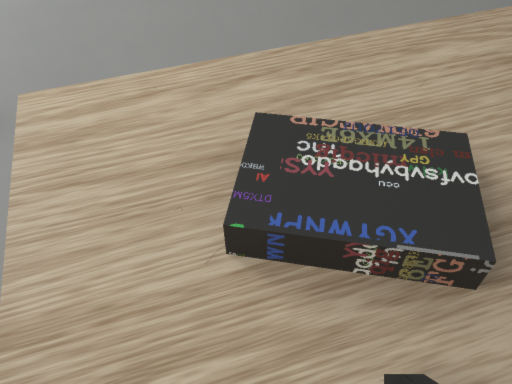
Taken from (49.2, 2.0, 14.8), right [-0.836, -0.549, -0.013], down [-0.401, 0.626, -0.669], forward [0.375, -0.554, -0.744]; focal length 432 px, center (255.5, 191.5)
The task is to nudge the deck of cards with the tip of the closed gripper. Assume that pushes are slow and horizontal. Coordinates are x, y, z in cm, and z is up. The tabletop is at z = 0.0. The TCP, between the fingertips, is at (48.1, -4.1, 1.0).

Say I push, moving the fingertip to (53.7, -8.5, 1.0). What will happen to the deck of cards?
It slides, and turns clockwise by about 20° (seen from above).

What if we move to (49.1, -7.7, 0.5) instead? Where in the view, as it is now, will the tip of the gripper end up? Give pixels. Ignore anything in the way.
(407, 287)

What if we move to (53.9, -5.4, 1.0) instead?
(265, 263)
